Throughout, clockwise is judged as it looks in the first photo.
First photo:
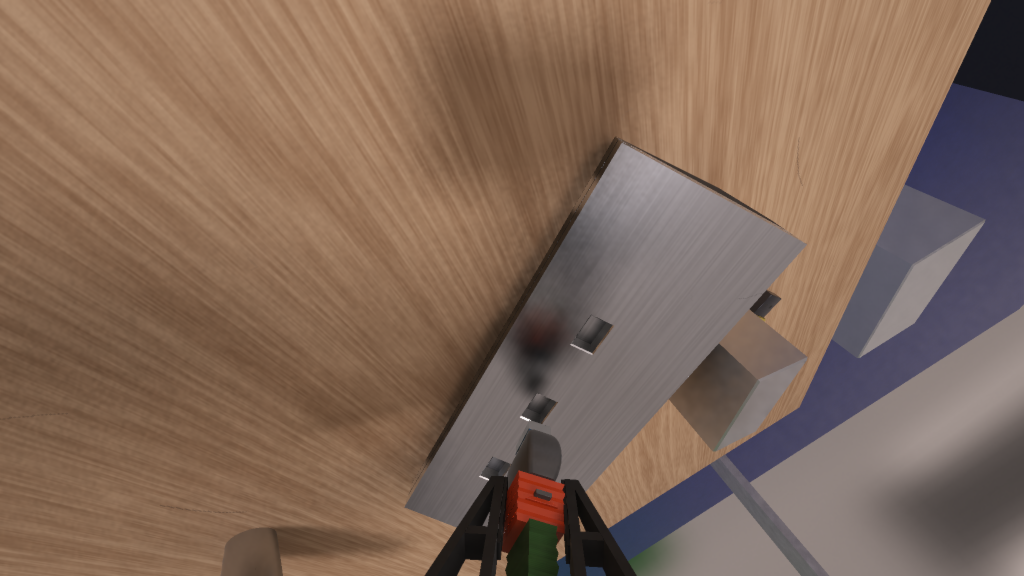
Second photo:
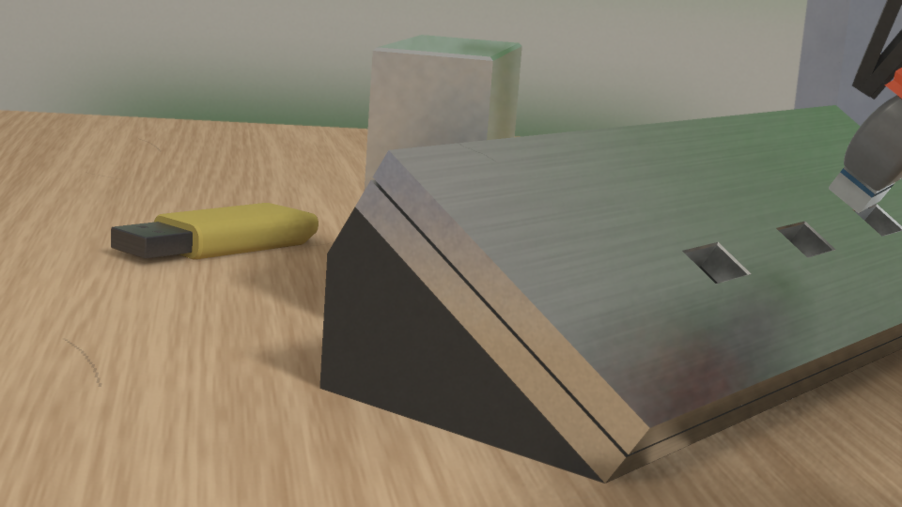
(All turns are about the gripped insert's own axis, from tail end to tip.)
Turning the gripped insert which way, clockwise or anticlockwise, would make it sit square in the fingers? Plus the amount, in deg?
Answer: 21 deg anticlockwise

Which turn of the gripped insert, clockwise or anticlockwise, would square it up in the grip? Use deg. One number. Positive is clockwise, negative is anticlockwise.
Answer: -21
